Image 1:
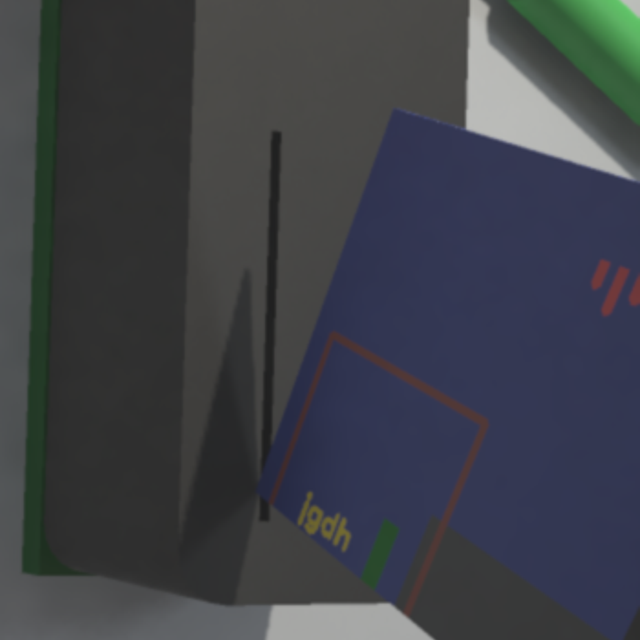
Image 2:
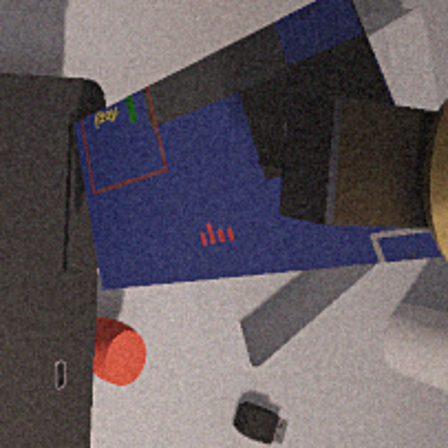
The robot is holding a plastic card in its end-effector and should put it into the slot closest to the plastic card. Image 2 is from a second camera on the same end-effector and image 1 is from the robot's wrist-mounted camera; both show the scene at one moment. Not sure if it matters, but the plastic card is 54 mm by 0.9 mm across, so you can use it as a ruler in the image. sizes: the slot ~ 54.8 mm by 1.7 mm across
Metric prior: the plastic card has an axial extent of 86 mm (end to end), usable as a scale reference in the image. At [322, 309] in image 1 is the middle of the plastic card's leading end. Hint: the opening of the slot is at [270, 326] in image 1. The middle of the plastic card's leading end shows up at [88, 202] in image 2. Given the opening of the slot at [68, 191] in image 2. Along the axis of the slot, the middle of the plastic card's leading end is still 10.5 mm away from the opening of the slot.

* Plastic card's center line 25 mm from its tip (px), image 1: [449, 380]
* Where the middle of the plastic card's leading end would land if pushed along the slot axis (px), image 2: [68, 196]

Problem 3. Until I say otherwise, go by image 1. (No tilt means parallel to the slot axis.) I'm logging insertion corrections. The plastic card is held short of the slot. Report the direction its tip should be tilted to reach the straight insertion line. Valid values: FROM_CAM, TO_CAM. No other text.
TO_CAM
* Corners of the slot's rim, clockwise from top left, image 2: [69, 113], [73, 113], [66, 269], [62, 269]
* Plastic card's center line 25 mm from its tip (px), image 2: [147, 184]
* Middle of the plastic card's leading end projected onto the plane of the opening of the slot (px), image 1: [270, 313]

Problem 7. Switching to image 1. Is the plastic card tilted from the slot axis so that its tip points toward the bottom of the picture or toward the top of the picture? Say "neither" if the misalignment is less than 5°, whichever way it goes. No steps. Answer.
Up

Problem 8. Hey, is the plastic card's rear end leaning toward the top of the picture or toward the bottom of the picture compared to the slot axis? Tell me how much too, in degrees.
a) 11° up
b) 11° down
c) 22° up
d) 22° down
d

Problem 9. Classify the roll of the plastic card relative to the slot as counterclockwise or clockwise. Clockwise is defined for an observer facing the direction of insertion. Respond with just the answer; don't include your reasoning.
Clockwise

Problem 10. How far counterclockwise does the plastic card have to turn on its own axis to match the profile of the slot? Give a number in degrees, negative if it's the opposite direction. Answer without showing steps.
3
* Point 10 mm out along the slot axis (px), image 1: [320, 322]
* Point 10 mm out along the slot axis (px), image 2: [87, 196]
